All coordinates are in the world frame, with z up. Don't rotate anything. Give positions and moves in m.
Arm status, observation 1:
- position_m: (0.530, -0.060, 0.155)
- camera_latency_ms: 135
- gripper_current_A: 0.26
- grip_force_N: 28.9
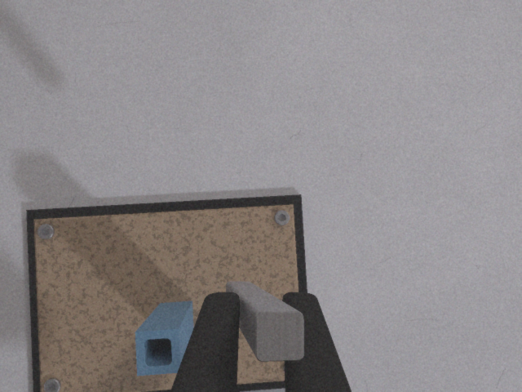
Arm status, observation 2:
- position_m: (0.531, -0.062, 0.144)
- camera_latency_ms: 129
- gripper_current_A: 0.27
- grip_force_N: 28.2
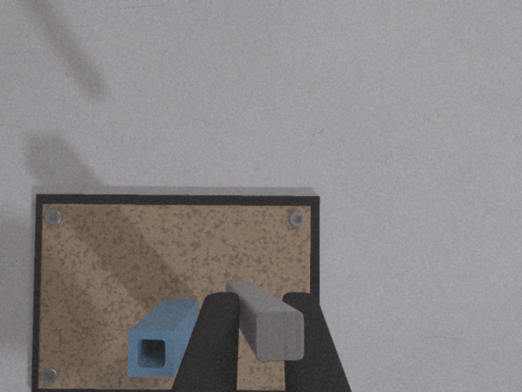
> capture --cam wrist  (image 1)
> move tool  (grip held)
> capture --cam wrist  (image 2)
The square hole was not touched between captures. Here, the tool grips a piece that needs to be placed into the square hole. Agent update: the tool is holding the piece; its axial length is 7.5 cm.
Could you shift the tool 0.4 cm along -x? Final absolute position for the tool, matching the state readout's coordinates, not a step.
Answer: (0.527, -0.062, 0.144)
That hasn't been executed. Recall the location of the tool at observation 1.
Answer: (0.530, -0.060, 0.155)
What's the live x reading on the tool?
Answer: 0.531 m
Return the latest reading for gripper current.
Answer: 0.27 A
